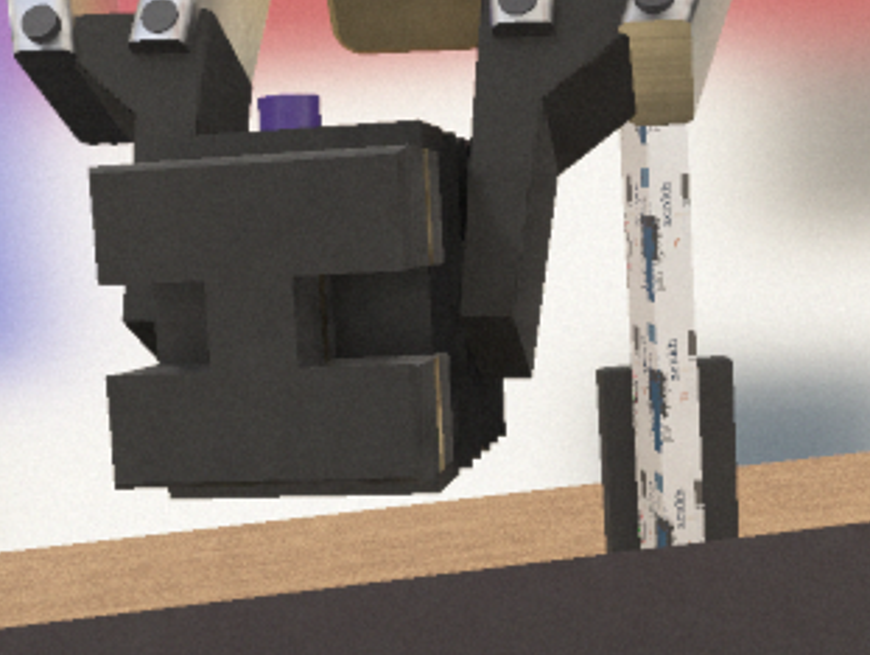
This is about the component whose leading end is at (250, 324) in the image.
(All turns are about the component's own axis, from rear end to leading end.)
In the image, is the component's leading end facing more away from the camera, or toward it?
Toward
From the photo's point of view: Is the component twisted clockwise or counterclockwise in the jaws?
Counterclockwise
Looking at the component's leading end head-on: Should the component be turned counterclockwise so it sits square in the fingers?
No
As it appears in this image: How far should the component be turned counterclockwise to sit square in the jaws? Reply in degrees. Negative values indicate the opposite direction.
-2
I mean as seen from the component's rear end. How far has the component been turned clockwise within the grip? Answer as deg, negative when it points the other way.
2
